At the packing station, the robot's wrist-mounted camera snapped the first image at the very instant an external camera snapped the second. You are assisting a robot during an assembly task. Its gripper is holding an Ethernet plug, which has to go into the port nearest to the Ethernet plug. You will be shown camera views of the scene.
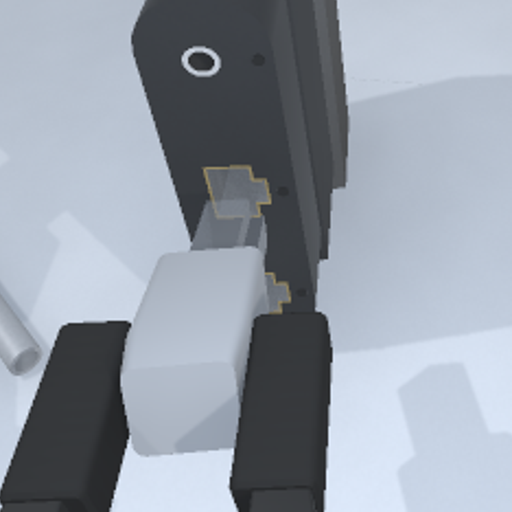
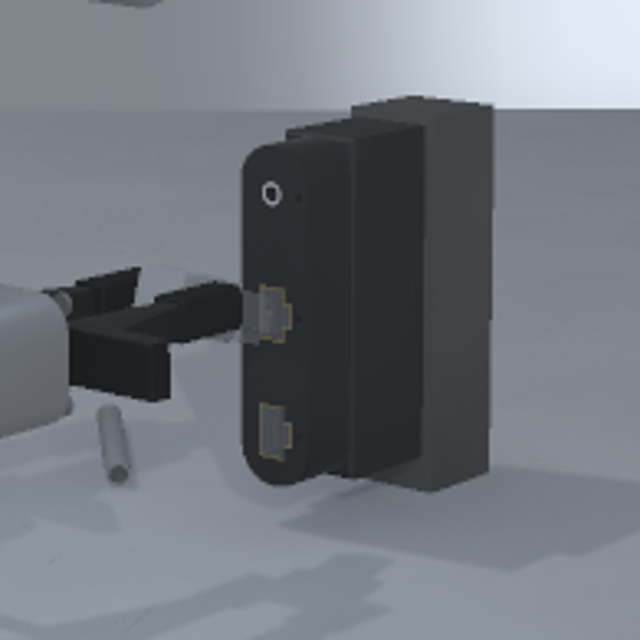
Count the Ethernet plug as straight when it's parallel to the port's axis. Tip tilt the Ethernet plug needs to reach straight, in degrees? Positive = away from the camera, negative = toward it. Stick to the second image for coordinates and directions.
-9°

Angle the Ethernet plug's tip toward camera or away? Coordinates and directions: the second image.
toward

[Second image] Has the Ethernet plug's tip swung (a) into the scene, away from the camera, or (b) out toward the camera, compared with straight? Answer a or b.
a

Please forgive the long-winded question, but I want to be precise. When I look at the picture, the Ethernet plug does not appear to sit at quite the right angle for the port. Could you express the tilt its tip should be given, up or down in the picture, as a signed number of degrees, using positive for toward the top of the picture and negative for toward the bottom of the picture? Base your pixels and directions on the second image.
+17°

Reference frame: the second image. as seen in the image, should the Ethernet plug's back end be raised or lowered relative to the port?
it should be lowered.

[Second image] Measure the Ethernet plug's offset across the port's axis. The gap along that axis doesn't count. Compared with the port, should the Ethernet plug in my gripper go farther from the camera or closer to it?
It should go farther from the camera.

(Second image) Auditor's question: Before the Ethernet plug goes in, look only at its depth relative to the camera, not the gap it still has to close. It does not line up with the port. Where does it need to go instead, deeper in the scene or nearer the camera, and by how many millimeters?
Deeper in the scene, 1.2 mm

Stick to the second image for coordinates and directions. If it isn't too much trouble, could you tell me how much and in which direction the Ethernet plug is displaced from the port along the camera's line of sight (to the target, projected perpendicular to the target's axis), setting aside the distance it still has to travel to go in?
1.2 mm toward the camera
